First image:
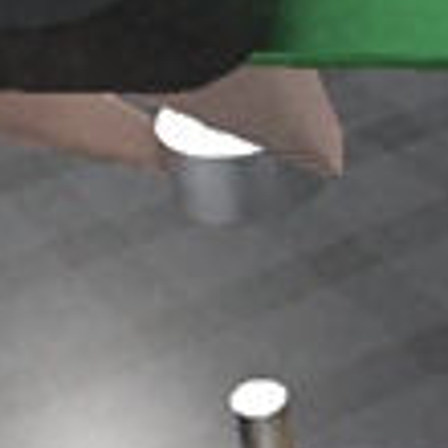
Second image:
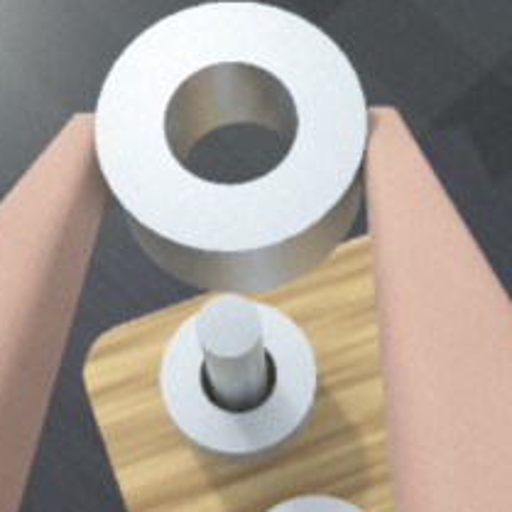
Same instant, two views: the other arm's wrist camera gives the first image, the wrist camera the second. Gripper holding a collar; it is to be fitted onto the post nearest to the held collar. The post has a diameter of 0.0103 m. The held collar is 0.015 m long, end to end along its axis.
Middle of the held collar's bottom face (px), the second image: (240, 177)
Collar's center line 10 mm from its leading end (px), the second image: (234, 142)
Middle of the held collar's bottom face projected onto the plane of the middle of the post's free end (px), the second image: (254, 299)
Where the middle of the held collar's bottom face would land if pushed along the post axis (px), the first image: (282, 386)
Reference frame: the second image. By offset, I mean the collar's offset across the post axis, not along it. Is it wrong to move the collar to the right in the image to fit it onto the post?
Yes
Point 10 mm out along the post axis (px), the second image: (225, 307)
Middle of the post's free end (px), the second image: (228, 325)
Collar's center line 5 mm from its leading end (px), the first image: (246, 162)
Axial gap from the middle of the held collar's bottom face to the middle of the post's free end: 49 mm
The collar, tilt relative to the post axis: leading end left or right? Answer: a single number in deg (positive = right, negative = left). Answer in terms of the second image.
1.6
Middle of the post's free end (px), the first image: (258, 398)
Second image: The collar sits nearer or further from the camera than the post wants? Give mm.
Further, 4 mm.
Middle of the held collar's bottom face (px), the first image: (250, 184)
